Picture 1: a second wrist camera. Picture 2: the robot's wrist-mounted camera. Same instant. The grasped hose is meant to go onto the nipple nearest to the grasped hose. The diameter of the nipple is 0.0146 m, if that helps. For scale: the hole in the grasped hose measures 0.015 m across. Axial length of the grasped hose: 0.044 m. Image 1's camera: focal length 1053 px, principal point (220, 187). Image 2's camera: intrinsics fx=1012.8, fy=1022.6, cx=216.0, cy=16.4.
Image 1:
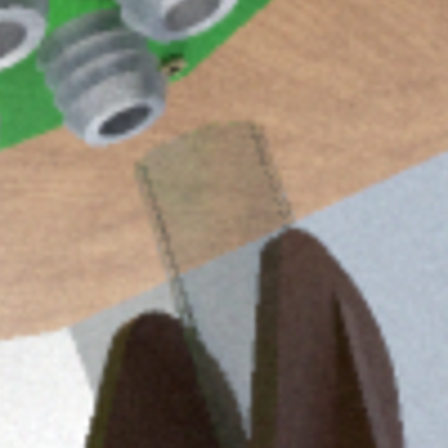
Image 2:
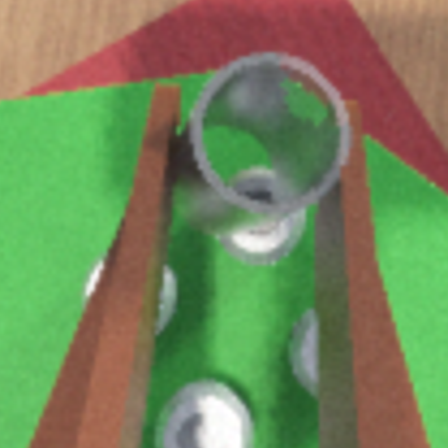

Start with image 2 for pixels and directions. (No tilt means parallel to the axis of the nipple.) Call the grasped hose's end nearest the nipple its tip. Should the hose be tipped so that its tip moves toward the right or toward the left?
Its tip should move toward the right.
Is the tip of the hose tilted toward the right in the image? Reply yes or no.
no
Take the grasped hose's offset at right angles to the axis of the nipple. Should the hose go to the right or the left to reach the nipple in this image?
The right
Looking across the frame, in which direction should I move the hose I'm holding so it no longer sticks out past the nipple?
To the right.
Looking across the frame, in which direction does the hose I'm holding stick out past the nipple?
To the left.
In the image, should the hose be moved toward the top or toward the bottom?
Bottom
